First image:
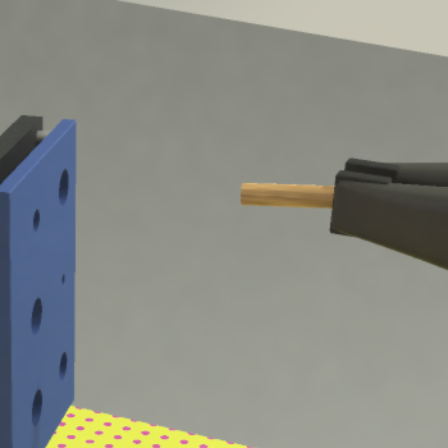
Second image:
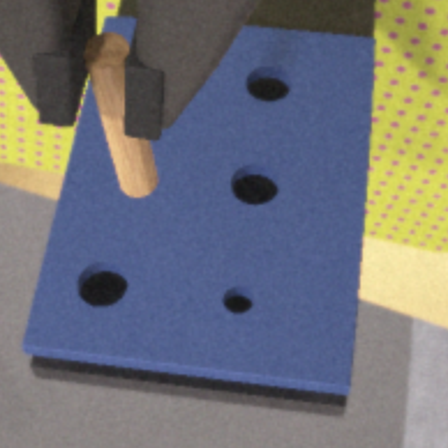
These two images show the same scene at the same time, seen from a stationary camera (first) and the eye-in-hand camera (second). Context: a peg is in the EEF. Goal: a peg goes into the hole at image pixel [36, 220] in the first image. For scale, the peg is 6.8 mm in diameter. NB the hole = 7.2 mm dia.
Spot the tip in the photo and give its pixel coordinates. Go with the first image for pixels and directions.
(242, 194)
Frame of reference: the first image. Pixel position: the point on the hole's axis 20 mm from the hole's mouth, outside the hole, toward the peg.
(99, 226)
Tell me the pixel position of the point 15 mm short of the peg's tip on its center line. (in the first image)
(291, 195)
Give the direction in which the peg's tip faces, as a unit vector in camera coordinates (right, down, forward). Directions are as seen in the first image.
[-0.97, -0.05, 0.25]
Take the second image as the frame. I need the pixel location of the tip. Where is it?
(138, 180)
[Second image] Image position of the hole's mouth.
(238, 299)
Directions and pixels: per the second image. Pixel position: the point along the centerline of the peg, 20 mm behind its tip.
(122, 116)
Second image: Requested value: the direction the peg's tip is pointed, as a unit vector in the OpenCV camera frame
[0.15, 0.38, 0.91]
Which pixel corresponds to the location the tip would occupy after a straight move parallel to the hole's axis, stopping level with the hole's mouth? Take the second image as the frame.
(163, 326)
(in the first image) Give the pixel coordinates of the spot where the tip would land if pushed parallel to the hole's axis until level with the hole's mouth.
(50, 176)
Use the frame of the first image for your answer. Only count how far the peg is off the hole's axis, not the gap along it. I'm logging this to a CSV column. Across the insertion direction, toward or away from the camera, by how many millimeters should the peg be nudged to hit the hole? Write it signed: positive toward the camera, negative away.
12
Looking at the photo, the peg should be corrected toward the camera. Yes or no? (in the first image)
Yes
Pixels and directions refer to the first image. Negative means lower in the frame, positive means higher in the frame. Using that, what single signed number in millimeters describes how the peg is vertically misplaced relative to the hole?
+14 mm
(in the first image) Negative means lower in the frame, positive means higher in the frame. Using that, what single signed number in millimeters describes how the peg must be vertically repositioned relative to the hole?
-14 mm
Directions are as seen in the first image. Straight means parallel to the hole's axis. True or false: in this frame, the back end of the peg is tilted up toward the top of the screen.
True
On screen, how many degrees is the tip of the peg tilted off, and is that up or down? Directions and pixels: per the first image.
3°, down
